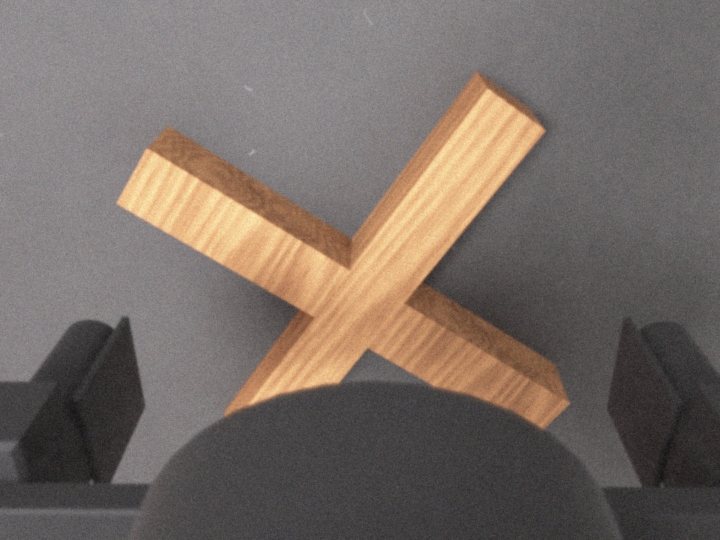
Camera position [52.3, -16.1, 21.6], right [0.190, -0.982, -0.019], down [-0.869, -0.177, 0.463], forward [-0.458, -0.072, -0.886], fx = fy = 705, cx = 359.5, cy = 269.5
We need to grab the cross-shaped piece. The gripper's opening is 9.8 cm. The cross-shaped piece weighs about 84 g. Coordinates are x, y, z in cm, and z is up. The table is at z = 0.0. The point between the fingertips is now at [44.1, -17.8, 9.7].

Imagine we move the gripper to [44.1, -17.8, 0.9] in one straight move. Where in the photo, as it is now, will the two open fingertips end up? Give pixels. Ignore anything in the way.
[220, 202] and [530, 202]

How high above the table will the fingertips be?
0.9 cm

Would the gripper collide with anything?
Yes

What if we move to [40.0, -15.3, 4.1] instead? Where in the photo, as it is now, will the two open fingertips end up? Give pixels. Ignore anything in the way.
[104, 352] and [430, 353]

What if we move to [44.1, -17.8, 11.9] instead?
[99, 436] and [653, 439]
